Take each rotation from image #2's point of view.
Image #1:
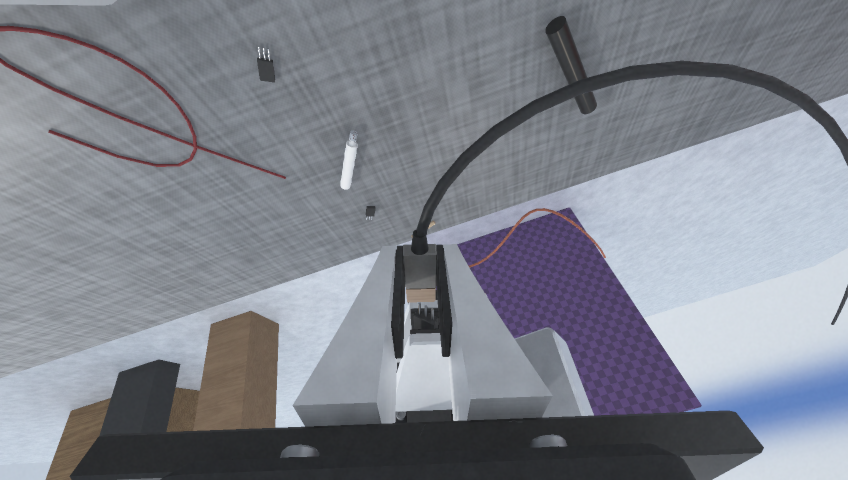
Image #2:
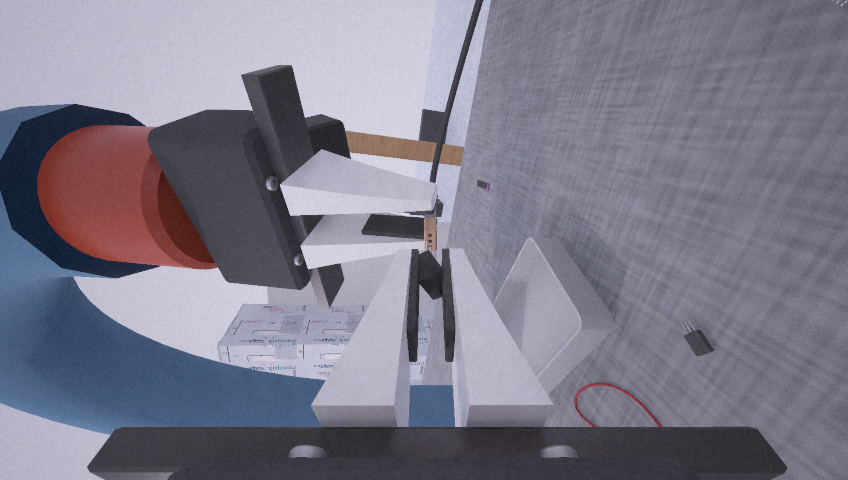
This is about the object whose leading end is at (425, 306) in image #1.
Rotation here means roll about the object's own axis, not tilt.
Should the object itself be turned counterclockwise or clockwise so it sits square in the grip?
Clockwise

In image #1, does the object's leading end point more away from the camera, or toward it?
Toward
